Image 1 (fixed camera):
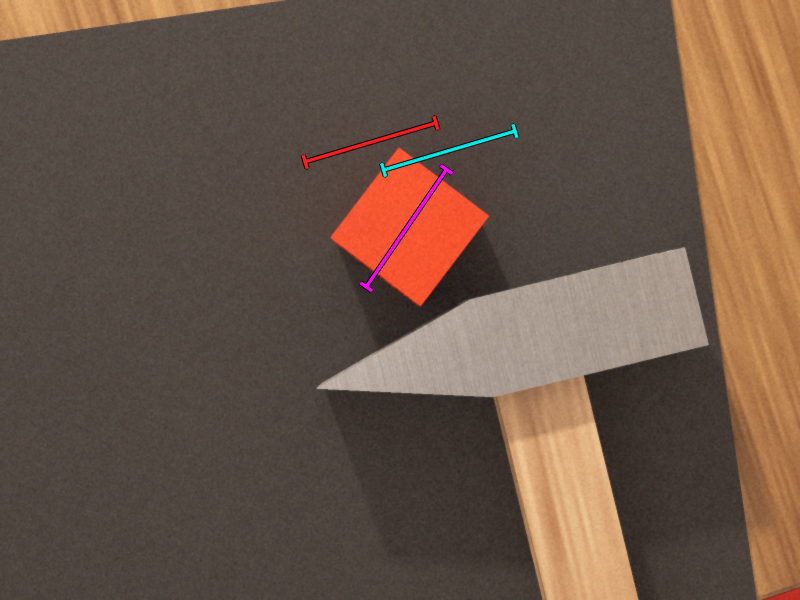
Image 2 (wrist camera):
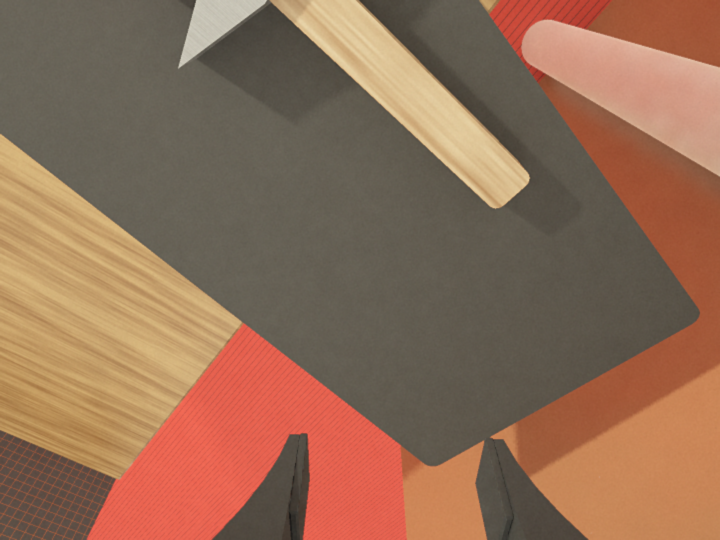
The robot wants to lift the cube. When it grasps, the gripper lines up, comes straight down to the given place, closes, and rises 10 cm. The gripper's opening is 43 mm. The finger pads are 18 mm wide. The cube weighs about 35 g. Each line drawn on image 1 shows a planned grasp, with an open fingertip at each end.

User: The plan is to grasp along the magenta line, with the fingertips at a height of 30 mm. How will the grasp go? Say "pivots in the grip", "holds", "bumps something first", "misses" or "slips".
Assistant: holds
